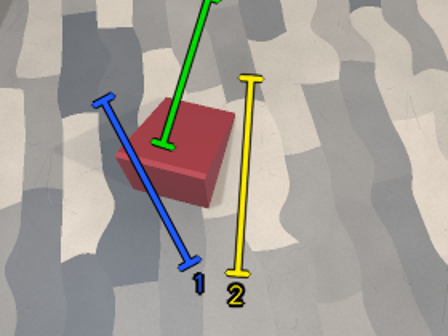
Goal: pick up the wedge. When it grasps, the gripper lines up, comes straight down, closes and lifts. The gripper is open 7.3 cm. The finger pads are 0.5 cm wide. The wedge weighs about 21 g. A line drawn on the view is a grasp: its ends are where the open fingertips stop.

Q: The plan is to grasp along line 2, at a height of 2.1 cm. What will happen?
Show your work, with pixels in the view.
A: Open fingertips: (237, 273) and (251, 78)
Way in: clear.
Between the pads: nothing. They close 0.7 cm to the side of it.
Answer: The fingers miss it, and close on air.
